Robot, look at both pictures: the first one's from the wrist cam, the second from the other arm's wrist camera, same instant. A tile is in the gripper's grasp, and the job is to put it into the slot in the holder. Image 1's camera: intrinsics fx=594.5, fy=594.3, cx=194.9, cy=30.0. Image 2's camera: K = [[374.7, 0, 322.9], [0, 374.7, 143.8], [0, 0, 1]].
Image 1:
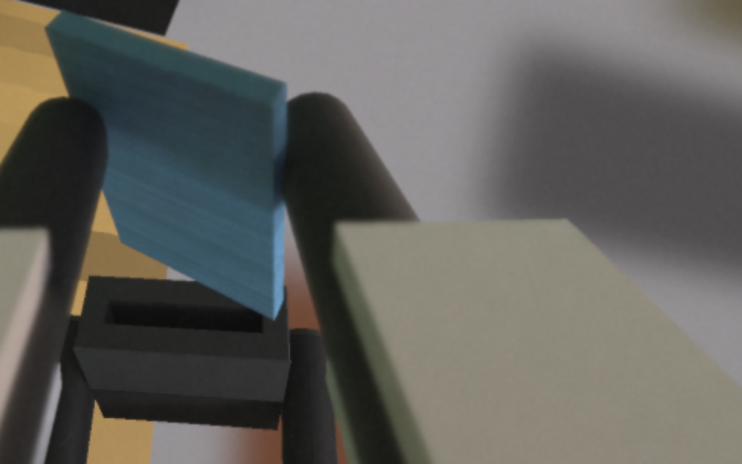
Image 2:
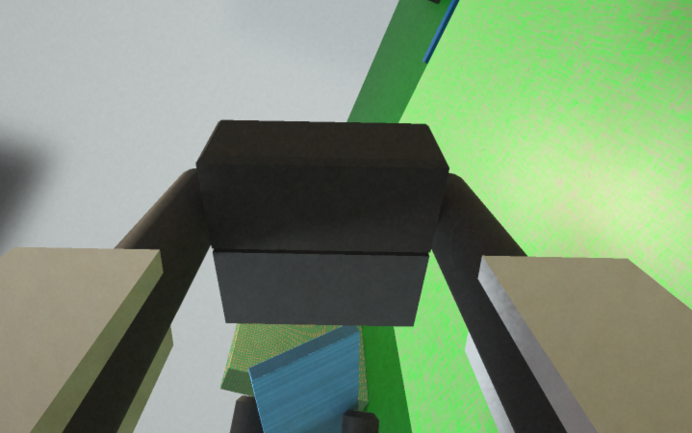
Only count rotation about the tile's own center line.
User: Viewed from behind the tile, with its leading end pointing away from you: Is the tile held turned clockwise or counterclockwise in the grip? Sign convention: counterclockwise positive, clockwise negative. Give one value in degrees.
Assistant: -30

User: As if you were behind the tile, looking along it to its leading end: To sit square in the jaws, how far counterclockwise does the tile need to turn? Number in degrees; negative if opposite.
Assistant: +30
